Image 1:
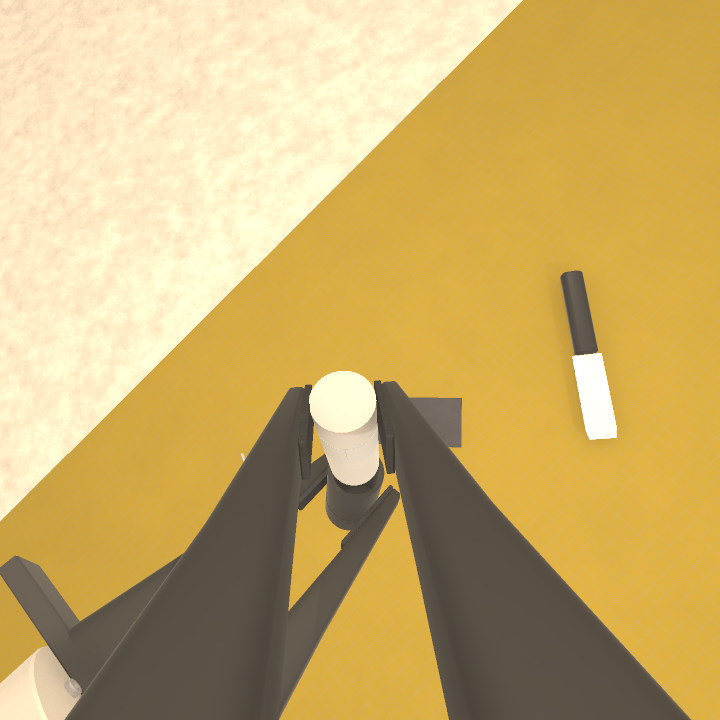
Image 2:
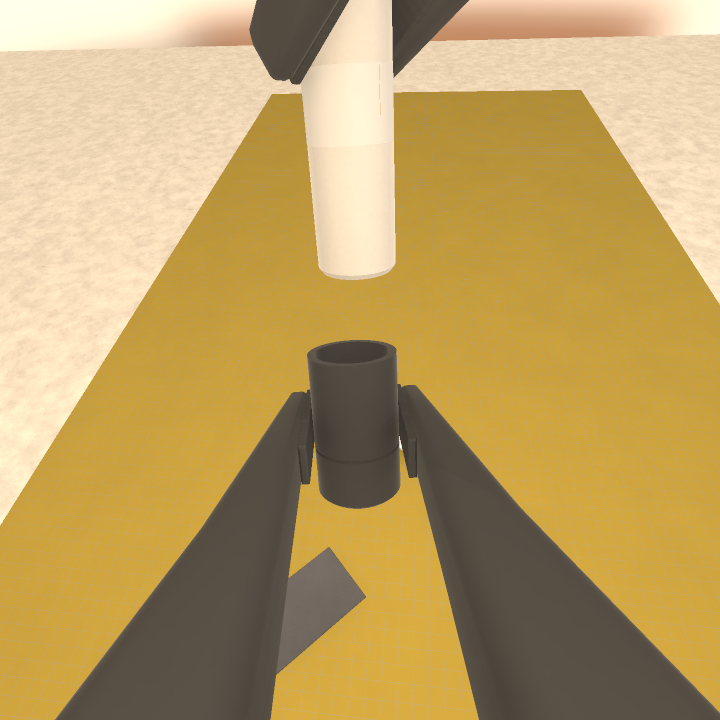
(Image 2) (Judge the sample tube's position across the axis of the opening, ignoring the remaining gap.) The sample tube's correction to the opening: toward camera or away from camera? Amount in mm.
Away from camera, 4.9 mm.

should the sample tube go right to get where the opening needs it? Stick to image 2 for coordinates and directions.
no

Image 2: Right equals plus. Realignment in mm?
-2.0 mm

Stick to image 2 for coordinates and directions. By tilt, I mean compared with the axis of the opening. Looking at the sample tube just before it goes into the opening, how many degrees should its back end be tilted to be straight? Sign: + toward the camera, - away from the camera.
-11°

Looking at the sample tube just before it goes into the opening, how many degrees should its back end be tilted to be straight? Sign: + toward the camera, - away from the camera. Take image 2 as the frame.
-11°

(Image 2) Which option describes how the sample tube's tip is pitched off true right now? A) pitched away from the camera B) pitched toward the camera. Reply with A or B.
A
